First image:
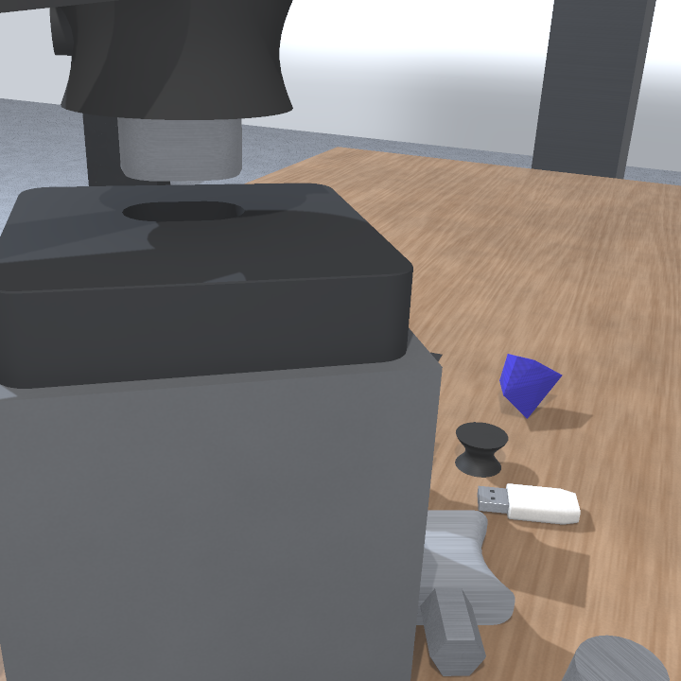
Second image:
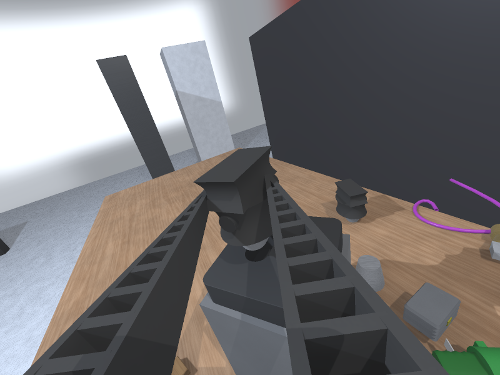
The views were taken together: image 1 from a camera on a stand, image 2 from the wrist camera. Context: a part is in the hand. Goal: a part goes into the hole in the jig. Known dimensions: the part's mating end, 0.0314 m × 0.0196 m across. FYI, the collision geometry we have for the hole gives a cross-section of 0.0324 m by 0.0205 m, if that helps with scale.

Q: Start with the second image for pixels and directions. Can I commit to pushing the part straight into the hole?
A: Yes. It's lined up and straight, so guide it straight in.

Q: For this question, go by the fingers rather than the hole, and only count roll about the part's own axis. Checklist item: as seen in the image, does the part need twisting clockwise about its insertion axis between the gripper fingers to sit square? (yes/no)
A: No
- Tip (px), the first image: (182,173)
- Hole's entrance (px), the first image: (184,210)
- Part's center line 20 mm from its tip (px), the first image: (179,94)
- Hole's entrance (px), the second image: (260,246)
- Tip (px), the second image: (257,237)
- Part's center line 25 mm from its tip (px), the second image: (250,211)
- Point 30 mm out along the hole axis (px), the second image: (251,217)
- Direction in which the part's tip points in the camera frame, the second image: [0.23, 0.88, 0.42]
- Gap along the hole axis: 10.2 mm
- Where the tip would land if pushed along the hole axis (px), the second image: (260,246)
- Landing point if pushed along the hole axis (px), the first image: (184,210)
